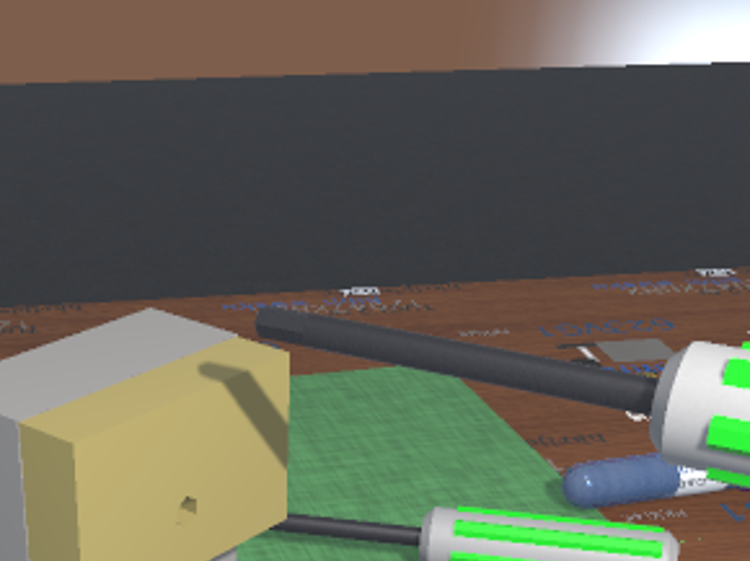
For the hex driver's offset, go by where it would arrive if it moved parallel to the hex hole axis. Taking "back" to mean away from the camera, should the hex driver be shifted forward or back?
back
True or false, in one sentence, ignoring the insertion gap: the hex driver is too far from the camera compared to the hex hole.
False, it is not too far from the camera.
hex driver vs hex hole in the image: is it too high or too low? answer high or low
high
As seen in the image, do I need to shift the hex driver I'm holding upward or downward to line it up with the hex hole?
downward
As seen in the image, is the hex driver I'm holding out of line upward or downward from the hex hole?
upward
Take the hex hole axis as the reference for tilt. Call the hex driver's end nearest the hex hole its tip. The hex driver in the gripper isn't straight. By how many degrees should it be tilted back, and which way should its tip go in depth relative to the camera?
9°, tip away from the camera
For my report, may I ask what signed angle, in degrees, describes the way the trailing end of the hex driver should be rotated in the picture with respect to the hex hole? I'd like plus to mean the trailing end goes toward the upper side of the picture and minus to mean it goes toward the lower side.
-6°
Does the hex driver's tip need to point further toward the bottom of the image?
No
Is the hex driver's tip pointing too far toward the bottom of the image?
Yes
